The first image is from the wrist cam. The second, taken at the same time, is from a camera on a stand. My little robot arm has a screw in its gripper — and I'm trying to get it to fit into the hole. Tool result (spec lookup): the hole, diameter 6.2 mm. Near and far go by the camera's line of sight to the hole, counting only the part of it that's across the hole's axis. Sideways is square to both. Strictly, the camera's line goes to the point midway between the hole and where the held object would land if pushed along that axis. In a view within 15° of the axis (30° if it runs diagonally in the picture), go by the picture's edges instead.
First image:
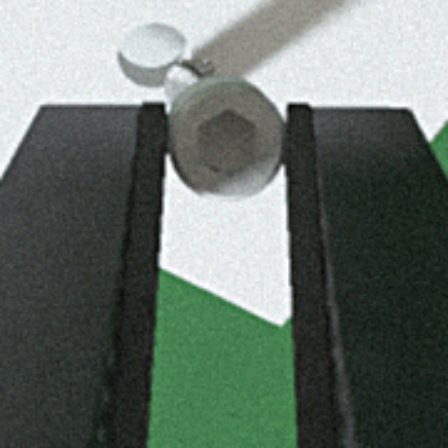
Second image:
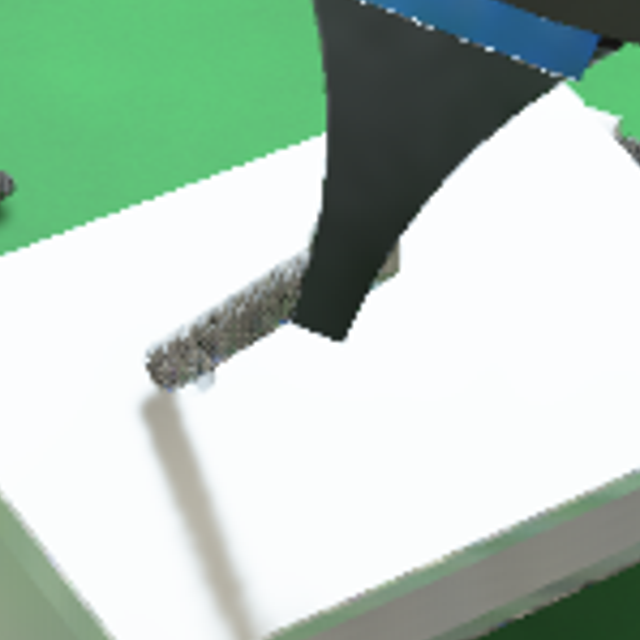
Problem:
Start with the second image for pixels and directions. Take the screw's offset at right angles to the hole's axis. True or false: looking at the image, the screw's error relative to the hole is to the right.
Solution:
False
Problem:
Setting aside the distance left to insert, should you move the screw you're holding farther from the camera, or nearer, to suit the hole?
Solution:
Farther
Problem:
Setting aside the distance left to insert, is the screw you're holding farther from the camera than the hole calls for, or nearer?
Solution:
Nearer
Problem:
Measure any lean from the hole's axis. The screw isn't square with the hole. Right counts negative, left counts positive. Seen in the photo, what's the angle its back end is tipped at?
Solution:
-21°
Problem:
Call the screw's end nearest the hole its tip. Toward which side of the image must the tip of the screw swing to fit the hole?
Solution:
Right
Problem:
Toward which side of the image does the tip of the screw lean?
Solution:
Left
